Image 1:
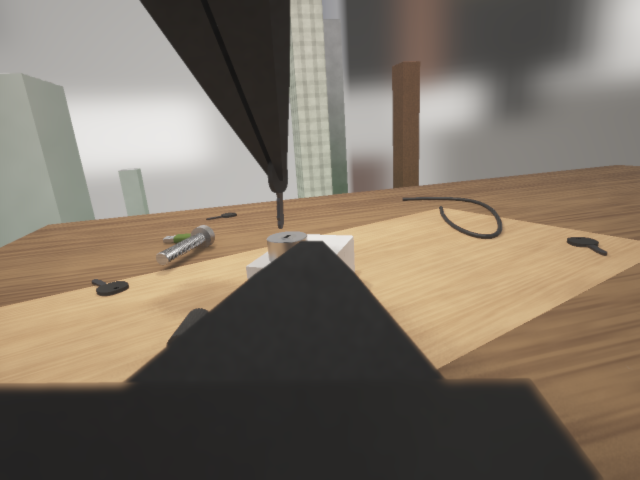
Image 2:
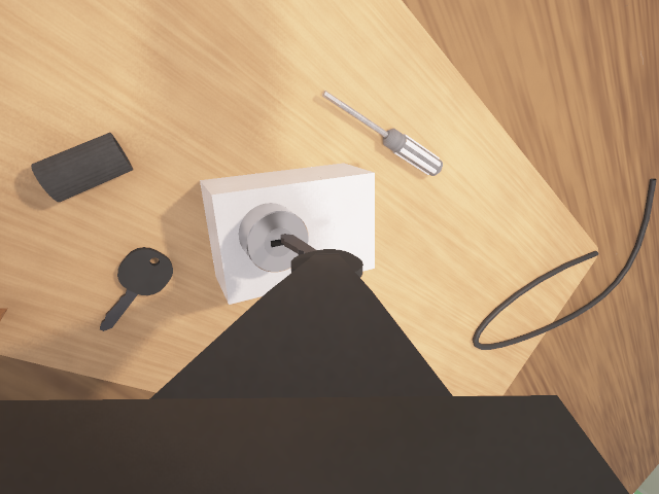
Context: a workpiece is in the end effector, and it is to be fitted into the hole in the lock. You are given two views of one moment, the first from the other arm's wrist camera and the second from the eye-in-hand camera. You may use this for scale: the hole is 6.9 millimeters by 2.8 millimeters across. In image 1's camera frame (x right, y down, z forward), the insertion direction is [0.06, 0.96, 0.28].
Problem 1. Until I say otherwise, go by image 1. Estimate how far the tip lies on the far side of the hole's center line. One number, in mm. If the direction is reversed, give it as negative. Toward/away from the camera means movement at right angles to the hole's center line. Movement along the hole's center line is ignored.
1.9

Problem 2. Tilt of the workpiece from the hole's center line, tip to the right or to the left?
Left

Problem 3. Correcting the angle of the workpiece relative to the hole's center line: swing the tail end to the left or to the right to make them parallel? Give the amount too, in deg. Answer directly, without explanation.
3° left

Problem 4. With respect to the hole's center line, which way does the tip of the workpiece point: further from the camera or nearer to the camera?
Nearer

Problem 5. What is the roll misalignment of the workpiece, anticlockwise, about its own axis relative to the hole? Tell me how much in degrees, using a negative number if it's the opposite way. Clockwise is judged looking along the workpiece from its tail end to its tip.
-1

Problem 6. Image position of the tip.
[280, 228]

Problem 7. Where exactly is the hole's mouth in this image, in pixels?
[287, 236]

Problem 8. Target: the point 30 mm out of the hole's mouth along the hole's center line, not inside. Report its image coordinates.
[282, 189]

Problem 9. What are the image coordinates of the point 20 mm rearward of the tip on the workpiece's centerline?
[279, 196]

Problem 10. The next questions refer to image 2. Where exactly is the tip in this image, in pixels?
[282, 236]

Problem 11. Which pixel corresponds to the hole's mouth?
[279, 242]

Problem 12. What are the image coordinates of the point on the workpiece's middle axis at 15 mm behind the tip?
[300, 249]

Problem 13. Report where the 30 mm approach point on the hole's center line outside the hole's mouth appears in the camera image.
[307, 270]

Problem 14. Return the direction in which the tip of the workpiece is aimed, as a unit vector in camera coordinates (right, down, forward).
[-0.53, -0.31, 0.79]

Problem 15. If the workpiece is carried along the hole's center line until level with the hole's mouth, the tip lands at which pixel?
[278, 232]

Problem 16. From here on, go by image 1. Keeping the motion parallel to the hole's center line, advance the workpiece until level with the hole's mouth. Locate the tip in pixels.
[281, 236]
